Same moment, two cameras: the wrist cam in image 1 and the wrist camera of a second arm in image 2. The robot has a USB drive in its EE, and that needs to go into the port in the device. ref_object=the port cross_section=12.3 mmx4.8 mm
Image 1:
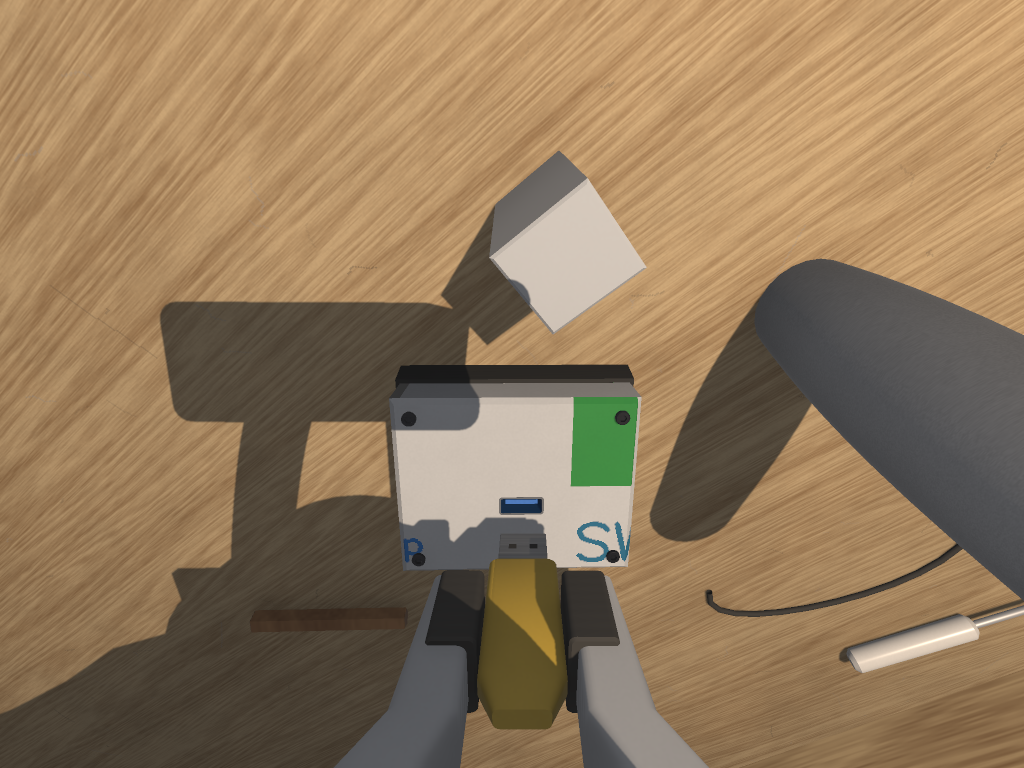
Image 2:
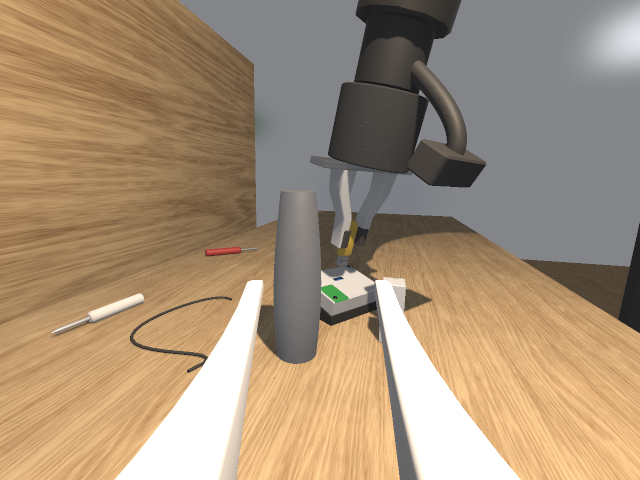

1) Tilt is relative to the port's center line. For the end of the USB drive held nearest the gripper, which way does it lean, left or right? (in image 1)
left

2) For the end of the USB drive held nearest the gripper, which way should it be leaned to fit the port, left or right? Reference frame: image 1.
right

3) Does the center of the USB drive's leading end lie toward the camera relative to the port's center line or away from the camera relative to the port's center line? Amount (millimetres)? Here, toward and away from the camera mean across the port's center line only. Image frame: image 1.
0.1 mm toward

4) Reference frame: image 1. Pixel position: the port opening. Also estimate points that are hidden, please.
(521, 505)

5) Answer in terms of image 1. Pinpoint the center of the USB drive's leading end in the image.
(523, 540)

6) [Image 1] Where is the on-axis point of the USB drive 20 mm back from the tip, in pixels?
(522, 593)

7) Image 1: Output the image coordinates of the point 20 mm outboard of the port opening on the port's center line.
(523, 546)

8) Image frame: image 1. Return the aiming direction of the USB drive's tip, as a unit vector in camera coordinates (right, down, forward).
[0.00, -0.30, 0.95]

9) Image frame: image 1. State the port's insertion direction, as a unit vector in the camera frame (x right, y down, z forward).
[-0.03, -0.30, 0.95]

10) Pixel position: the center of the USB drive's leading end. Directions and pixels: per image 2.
(341, 264)

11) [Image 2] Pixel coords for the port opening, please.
(338, 278)

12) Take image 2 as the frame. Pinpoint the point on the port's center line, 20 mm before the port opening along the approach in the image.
(341, 262)

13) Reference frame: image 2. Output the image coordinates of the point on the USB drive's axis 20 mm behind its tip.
(345, 247)

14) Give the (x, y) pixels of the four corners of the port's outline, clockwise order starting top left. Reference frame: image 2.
(332, 278), (341, 276), (343, 278), (335, 280)

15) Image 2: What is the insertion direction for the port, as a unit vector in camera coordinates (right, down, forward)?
[-0.17, 0.92, 0.37]

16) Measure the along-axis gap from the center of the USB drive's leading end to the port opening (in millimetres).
17.3

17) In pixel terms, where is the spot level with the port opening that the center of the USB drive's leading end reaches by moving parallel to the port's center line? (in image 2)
(338, 278)

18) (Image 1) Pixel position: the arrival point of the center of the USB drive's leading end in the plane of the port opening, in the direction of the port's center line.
(521, 505)

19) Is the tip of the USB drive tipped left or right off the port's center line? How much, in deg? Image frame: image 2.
1° left
